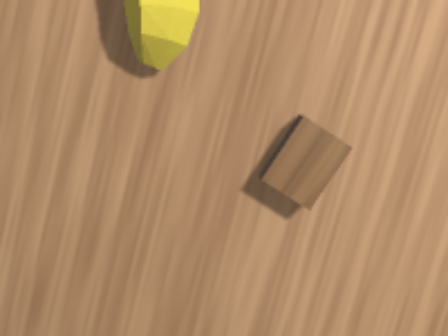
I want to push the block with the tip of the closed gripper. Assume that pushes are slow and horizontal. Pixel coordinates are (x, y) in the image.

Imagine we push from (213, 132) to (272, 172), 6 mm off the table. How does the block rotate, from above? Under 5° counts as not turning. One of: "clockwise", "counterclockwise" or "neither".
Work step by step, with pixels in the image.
In the image, it goes mostly right.
The center of mass is at (304, 161).
The push's line passes below the center of mass.
Pushing right, below the center of mass, turns it counterclockwise.
Answer: counterclockwise
